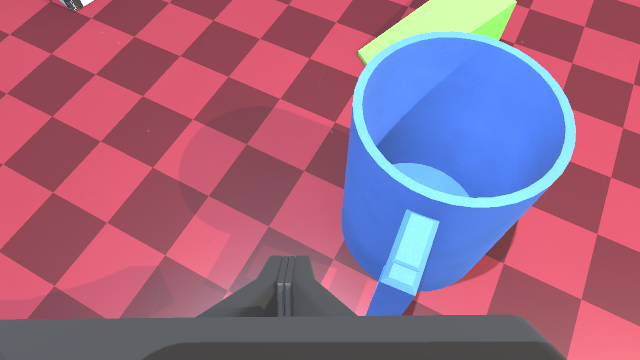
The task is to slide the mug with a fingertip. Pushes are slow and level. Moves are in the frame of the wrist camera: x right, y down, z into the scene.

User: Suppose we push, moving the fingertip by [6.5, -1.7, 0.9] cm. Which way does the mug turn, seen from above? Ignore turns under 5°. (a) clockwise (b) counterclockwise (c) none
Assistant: b
